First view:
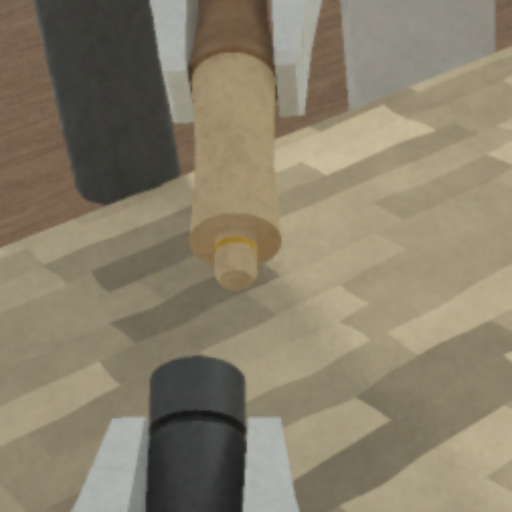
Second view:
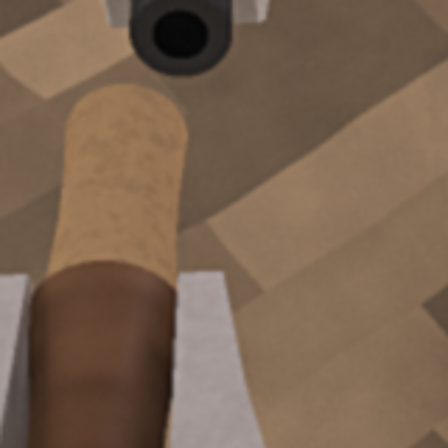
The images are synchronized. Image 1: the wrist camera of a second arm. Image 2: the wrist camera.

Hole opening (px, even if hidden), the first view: [197, 377]
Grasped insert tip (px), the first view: [236, 280]
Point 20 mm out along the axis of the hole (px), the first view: [199, 206]
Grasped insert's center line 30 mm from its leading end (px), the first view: [233, 60]
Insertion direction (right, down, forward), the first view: [0.05, 0.87, -0.50]
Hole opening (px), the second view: [180, 34]
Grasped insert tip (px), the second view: [129, 101]
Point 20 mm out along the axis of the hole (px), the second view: [173, 170]
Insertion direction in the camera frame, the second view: [-0.02, -0.58, 0.82]
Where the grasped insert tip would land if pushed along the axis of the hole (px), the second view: [136, 34]
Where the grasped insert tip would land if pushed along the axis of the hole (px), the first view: [237, 374]

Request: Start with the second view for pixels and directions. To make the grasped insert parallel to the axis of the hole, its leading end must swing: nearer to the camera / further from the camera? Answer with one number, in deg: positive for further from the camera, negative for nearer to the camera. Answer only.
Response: 1

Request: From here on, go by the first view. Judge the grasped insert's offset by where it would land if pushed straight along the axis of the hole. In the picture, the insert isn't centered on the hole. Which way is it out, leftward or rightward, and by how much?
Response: Rightward, 4 mm
